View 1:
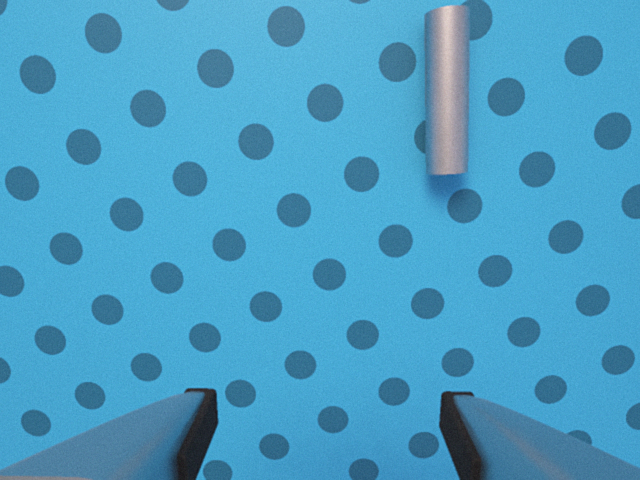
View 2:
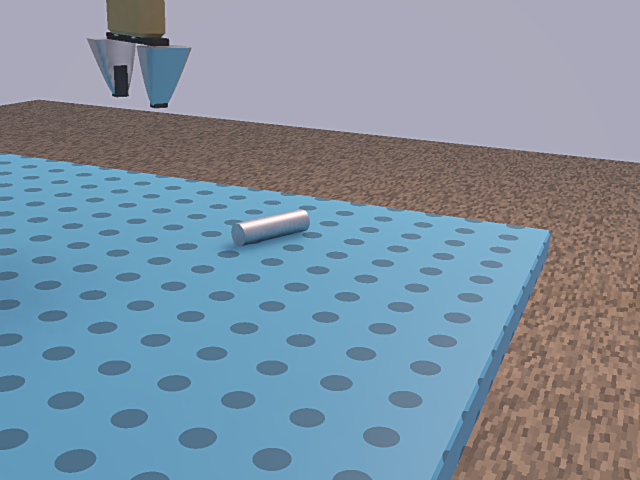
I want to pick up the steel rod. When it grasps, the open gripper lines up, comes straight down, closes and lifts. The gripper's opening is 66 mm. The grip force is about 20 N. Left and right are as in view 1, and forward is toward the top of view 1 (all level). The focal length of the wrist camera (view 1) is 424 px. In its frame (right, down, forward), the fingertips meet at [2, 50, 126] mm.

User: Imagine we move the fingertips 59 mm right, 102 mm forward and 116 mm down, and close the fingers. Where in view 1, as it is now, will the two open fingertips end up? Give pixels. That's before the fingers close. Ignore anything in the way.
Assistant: [380, 94] and [510, 93]

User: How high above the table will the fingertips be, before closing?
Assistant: 12 mm

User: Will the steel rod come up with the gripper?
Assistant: Yes.

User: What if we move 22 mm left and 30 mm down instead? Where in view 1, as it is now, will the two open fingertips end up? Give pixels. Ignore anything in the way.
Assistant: [179, 357] and [358, 359]

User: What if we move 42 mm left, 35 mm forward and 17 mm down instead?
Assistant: [95, 275] and [299, 277]

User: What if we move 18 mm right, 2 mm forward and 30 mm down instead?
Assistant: [287, 351] and [468, 353]

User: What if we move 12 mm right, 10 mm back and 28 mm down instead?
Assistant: [272, 384] and [452, 386]
